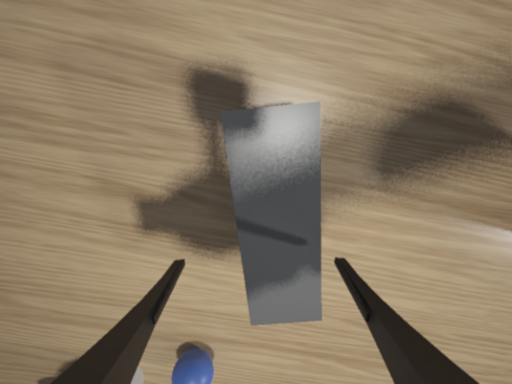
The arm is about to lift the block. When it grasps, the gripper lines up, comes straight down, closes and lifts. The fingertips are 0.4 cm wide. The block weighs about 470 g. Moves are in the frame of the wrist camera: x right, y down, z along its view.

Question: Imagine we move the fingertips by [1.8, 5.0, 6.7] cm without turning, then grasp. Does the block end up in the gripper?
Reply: No

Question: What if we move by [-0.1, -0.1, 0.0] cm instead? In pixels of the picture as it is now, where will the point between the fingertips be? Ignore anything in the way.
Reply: [257, 259]

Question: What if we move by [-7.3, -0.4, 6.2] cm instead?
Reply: [178, 235]
